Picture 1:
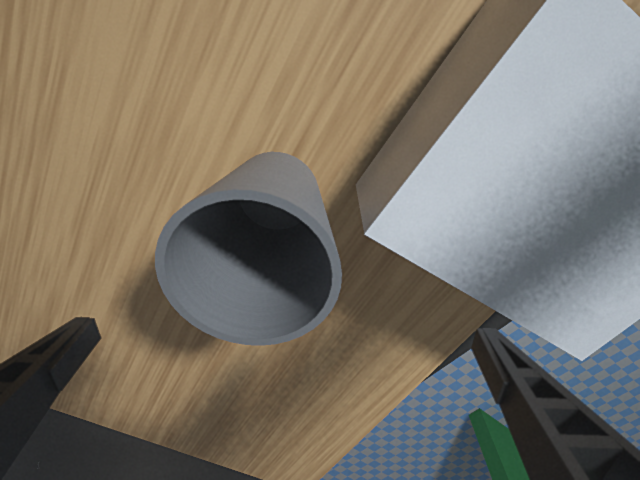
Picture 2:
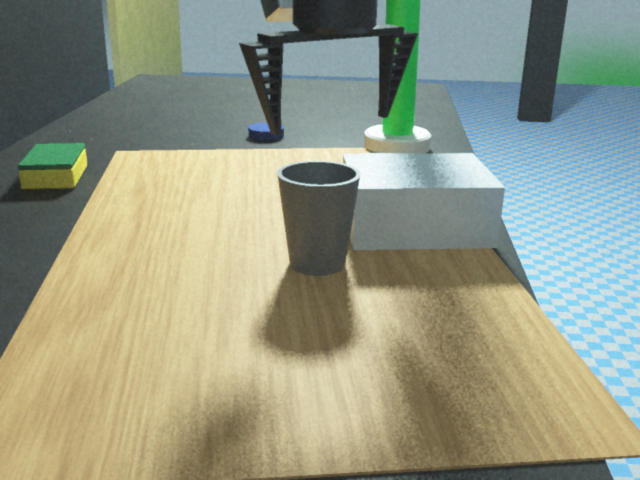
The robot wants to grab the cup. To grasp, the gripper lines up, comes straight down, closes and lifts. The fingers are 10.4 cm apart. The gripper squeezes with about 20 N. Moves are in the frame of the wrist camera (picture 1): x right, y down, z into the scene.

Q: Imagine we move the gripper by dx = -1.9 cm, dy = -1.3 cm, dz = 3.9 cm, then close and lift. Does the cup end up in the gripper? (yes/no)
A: yes

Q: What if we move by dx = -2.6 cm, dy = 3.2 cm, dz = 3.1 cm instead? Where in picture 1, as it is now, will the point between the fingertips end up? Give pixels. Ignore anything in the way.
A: [220, 399]

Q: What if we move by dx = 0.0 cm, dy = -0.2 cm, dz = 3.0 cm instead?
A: [293, 305]
